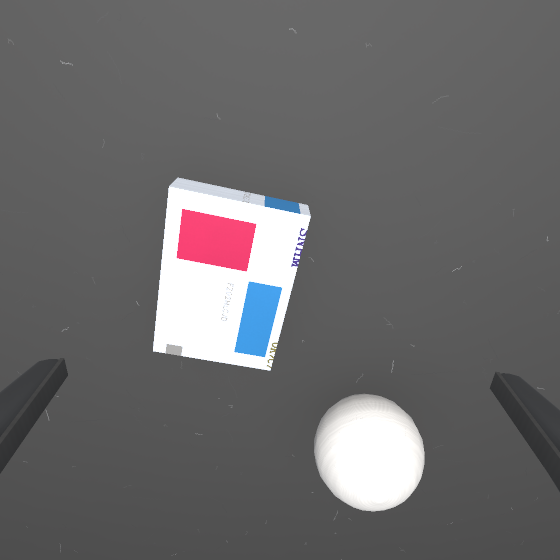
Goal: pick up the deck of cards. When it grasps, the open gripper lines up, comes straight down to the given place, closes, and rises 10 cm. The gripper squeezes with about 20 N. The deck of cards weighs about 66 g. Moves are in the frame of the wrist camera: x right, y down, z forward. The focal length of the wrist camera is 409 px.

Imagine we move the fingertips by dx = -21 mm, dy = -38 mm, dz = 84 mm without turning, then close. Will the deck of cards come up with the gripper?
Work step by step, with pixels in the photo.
Open fingertips: (119, 240) and (348, 249)
Their height above the table: 13 mm
Way in: clear.
The fingers overlap it by 4 mm from their tips.
Width at the pads: 60 mm
Once gripped, the pads press on it about 10° from head-on.
Weight: about 66 g
Center of mass: (227, 280), 21 mm horizontally from the middle of where it's gripped
The pads can hold that.
Answer: Yes.
